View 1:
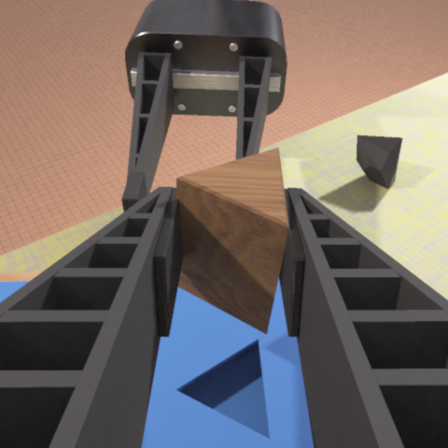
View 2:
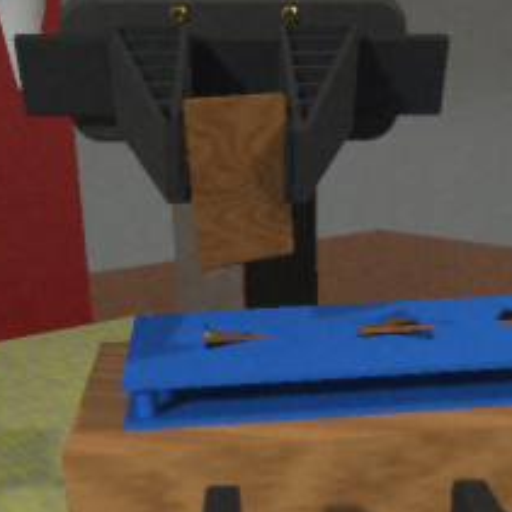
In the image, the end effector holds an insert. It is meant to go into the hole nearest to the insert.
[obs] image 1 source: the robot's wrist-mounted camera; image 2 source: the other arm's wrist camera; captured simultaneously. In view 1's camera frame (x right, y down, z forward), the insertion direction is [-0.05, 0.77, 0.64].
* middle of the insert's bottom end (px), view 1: (235, 289)
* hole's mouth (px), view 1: (234, 386)
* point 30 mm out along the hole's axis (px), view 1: (239, 325)
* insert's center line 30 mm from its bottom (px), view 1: (244, 208)
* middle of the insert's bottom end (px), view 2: (232, 258)
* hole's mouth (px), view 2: (233, 334)
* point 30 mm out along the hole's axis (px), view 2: (228, 225)
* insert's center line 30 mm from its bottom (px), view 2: (222, 134)
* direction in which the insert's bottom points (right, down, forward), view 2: [0.06, 0.95, 0.32]
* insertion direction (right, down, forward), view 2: [0.03, 0.95, 0.30]
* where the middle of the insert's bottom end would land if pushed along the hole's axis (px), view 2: (236, 349)
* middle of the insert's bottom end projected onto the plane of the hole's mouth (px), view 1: (232, 337)
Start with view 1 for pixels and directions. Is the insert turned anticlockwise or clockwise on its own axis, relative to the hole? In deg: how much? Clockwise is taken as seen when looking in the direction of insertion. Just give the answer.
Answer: clockwise, 4 degrees
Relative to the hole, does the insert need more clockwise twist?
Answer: No.
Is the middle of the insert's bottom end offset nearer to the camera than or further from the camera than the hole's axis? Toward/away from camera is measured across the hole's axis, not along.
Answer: further
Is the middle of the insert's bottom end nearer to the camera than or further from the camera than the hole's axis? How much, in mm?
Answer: further, 14.7 mm
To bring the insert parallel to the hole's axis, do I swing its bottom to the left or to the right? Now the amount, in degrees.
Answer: right, 2 degrees
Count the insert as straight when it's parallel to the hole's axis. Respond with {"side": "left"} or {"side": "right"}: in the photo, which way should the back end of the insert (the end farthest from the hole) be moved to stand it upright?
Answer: {"side": "left"}
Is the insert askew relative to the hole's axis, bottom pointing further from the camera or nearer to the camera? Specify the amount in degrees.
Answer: nearer, 1 degree
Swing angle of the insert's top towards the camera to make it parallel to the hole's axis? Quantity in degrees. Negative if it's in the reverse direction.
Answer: 1
